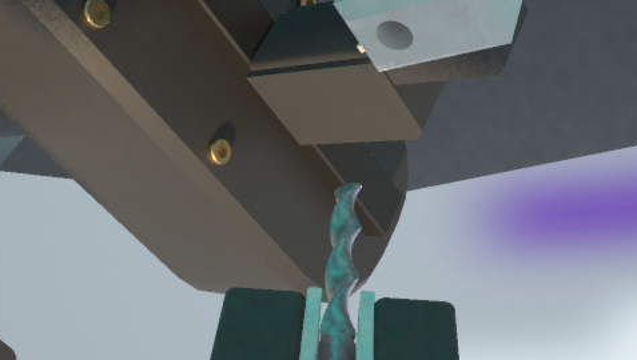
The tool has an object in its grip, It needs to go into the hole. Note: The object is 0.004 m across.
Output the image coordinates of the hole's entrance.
(394, 35)
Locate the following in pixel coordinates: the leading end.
(348, 189)
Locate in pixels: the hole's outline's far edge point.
(389, 48)
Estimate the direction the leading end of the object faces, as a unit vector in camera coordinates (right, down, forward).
[0.02, -0.55, 0.83]
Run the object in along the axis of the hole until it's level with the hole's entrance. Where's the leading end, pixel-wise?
(393, 63)
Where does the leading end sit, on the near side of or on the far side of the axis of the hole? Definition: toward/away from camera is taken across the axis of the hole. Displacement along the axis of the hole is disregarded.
far side
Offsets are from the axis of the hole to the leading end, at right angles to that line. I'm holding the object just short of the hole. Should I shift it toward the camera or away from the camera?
I should shift it toward the camera.
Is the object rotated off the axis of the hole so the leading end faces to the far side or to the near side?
far side
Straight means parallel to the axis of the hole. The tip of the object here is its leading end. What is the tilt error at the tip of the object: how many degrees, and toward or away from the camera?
23° away from the camera
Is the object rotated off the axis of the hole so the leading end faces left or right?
left
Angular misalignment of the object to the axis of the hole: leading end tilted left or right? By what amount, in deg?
left, 8°
